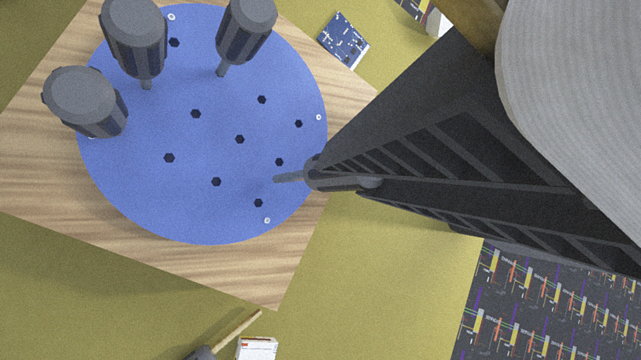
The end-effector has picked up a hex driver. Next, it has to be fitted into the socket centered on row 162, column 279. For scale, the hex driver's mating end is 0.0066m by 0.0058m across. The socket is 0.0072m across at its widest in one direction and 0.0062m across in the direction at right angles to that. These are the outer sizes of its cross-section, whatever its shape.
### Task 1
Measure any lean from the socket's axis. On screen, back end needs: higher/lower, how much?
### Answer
Lower, 3°

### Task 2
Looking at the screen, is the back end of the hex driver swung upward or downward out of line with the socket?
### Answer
upward

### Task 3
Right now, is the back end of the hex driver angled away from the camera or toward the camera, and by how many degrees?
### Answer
Away from the camera, 7 degrees

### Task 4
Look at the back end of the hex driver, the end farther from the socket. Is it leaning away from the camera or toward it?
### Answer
Away

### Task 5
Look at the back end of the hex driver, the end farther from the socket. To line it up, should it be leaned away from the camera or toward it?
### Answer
Toward it

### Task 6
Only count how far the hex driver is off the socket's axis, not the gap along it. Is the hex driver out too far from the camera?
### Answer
No

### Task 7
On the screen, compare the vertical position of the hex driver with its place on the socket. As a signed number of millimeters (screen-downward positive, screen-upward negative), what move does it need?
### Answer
-12.1 mm

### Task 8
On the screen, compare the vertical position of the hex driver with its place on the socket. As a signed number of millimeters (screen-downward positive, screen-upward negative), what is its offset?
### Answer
+12.1 mm

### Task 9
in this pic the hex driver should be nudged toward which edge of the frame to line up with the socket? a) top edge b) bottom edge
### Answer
a
